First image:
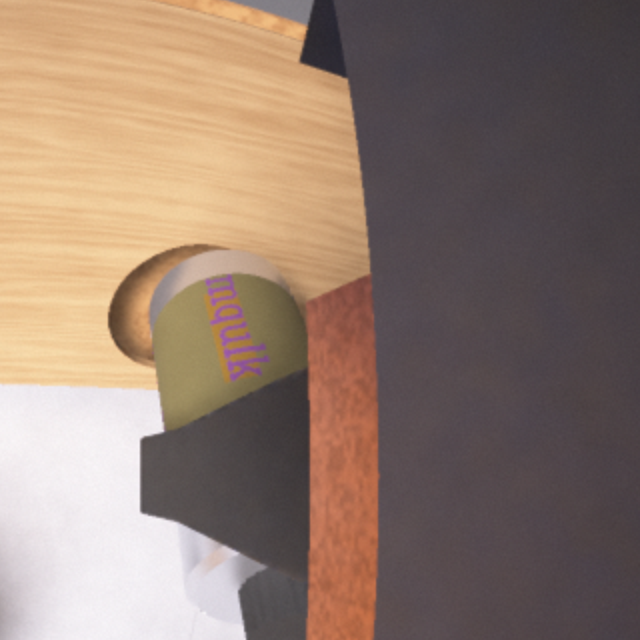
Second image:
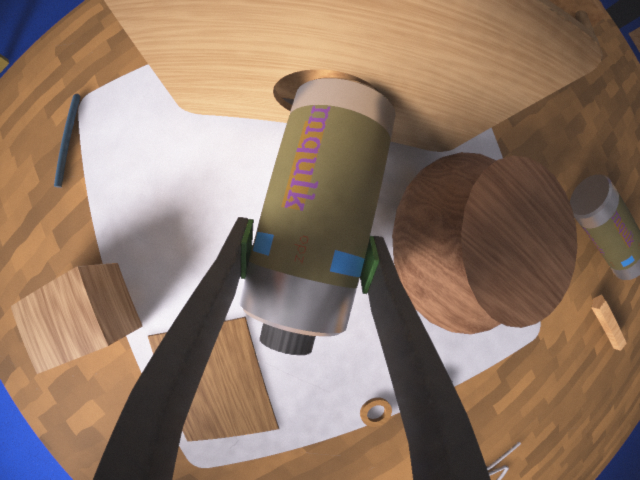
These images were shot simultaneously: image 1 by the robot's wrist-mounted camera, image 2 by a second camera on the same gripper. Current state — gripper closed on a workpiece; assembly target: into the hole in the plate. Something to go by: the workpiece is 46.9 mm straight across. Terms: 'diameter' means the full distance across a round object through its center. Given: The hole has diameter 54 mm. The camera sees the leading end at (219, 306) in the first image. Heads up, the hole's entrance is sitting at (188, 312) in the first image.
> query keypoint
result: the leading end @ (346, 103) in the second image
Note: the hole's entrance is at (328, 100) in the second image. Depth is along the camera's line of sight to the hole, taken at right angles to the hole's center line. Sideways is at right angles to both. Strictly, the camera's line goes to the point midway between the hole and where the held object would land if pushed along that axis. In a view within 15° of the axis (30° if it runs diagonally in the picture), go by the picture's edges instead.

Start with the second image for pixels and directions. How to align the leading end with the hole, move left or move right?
left
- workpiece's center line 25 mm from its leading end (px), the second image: (334, 151)
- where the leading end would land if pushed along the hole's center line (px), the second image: (346, 97)
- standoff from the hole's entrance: 4 mm
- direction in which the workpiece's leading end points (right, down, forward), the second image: [0.24, -0.97, 0.03]
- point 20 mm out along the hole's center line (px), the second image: (323, 136)
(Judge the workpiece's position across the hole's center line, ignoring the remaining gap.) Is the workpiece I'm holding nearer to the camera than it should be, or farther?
It's nearer than it should be.
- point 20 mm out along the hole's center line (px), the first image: (203, 352)
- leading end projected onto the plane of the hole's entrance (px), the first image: (216, 300)
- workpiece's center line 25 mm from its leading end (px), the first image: (233, 357)
